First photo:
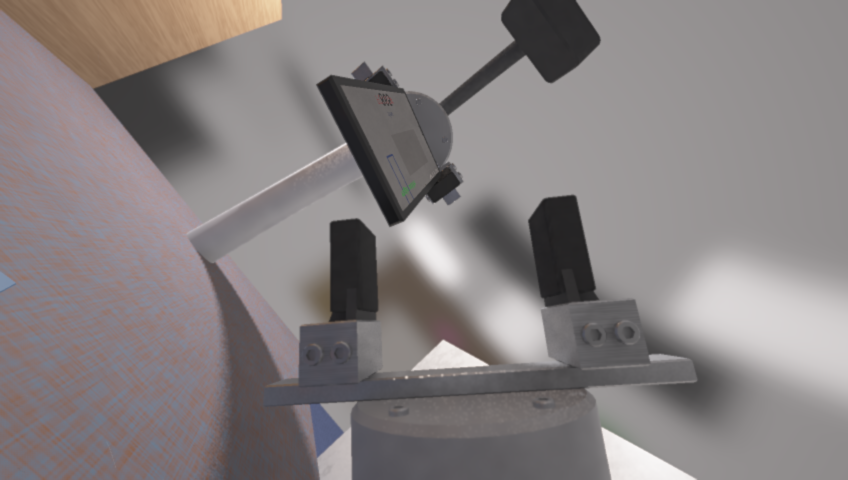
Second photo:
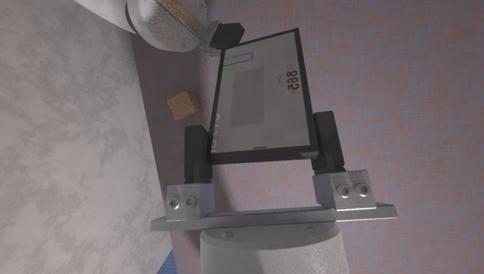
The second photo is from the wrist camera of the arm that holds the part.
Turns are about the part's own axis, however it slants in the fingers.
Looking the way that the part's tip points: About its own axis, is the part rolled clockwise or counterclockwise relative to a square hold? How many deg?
11 degrees counterclockwise
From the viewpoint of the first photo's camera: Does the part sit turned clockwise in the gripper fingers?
yes
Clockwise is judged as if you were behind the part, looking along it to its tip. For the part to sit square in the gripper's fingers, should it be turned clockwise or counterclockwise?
clockwise
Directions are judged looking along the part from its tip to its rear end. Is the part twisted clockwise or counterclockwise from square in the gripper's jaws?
clockwise
